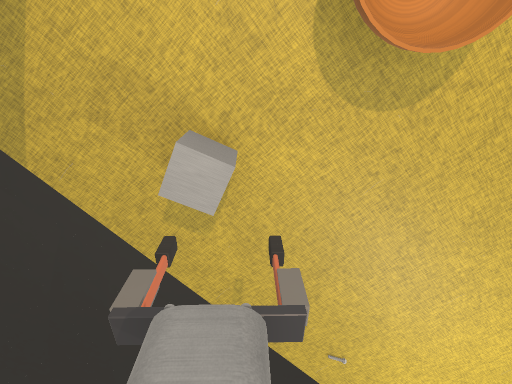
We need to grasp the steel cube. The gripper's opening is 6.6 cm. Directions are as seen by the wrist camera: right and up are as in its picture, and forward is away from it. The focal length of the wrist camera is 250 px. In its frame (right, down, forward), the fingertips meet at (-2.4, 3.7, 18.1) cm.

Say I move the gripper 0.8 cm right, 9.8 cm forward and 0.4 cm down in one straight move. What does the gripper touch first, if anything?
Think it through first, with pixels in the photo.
Path of the gripper's tip: (223, 242) to (242, 227)
Height above the table: 13.4 cm to 4.6 cm
Nothing is in the way.
Answer: Nothing
